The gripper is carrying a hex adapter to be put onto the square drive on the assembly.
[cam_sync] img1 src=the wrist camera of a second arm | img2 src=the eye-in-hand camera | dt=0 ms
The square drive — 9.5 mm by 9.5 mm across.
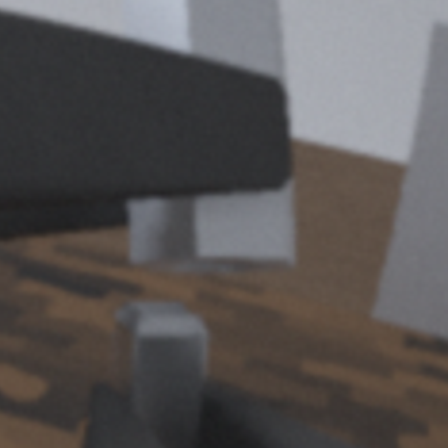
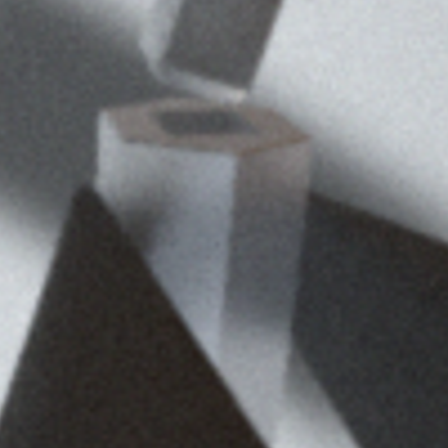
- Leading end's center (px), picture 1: (215, 267)
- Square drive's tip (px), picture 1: (161, 309)
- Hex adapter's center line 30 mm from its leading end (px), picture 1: (206, 43)
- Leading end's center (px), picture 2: (203, 122)
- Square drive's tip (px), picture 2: (186, 86)
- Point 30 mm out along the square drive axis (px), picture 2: (76, 368)
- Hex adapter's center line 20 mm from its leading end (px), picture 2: (190, 301)
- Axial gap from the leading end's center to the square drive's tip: 4.0 mm
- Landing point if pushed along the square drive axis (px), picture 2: (217, 86)
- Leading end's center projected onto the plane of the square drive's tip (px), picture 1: (212, 297)
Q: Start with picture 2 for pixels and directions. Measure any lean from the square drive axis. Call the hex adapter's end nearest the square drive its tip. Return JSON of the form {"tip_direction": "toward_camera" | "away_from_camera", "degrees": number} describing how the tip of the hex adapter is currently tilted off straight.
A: {"tip_direction": "toward_camera", "degrees": 7}
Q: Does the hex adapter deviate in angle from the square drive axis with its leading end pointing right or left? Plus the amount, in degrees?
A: Left, 17°
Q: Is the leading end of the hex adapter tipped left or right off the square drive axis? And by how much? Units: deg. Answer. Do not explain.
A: Left, 17°
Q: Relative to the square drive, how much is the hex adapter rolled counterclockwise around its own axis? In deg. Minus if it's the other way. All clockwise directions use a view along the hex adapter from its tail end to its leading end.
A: -3
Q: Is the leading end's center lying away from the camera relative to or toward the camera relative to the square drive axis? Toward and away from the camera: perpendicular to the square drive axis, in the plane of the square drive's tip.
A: Away
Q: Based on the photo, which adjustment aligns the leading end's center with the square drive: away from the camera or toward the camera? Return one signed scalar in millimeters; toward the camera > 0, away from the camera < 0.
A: +9.9
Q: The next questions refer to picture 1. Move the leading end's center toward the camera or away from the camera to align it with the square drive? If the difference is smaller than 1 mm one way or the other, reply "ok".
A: Toward
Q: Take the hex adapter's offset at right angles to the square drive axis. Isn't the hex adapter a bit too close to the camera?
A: No
